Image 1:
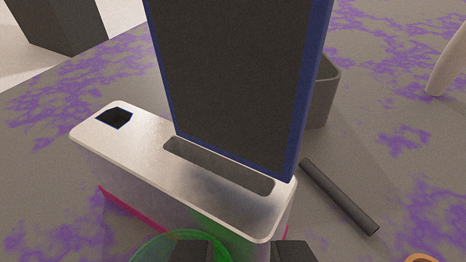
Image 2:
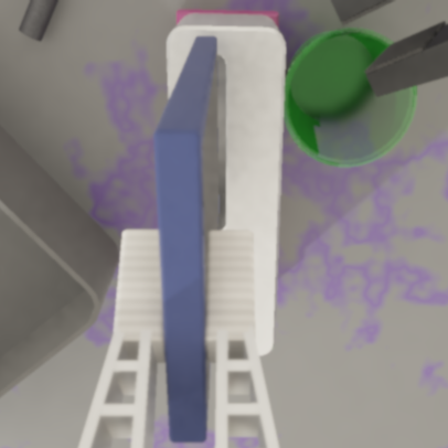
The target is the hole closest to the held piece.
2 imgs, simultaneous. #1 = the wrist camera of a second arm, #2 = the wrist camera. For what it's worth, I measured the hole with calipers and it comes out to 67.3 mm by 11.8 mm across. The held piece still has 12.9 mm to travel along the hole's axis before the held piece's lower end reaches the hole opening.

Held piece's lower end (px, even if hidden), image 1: (230, 152)
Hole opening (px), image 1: (214, 162)
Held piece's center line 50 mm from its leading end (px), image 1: (225, 58)
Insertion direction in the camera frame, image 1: [0.03, 0.72, 0.70]
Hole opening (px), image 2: (210, 148)
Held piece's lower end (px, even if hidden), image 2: (207, 129)
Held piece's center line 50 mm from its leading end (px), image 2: (202, 170)
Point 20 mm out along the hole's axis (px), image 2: (208, 162)
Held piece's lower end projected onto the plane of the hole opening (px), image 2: (208, 121)
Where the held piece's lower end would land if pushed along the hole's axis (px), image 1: (231, 169)
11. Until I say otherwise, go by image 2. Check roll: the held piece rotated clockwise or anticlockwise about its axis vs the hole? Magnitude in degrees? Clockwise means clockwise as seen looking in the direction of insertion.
0 deg
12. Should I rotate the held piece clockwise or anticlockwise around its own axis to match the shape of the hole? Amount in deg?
0 deg
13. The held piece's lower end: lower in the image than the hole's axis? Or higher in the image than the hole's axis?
Higher
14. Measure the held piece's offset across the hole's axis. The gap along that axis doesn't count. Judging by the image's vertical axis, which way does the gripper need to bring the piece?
Down
